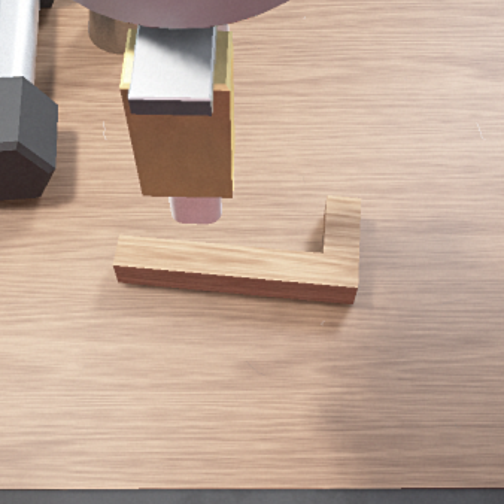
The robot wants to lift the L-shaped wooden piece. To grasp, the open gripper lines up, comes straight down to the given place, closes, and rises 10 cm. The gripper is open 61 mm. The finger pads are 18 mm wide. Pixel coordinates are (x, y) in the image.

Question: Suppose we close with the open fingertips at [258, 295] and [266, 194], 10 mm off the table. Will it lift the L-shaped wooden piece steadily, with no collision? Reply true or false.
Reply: true
